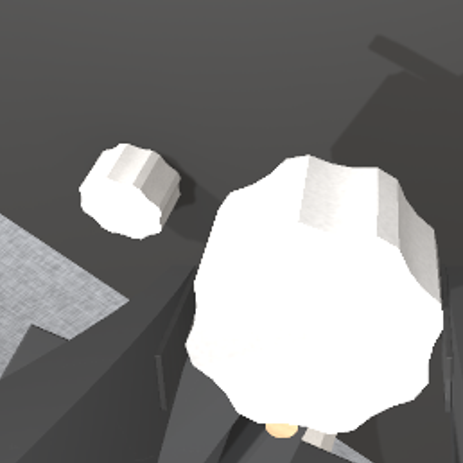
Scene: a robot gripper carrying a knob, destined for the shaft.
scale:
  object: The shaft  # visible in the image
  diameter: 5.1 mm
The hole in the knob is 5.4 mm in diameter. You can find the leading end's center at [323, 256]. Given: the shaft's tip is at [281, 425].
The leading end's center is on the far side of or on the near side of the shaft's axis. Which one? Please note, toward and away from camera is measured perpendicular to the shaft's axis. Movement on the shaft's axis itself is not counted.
Near side
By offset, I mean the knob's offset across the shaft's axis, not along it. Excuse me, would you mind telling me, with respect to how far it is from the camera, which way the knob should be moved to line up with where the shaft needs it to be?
Farther from the camera
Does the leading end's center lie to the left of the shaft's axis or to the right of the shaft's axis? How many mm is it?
1.9 mm right
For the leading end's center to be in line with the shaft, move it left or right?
Left
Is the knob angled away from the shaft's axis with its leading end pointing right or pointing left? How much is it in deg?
1.3° left
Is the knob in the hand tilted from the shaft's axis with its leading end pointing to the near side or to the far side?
Near side
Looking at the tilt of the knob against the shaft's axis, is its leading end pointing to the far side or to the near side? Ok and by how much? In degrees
2.5° to the near side
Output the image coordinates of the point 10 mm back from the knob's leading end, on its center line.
[319, 297]
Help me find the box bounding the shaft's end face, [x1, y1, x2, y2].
[265, 411, 298, 438]
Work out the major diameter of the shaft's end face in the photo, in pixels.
33
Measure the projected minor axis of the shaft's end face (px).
26
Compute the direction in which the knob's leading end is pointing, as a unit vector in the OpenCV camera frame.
[-0.02, -0.43, 0.90]
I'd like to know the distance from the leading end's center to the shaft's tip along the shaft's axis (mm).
0.9
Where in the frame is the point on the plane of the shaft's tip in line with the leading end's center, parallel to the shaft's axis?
[324, 252]
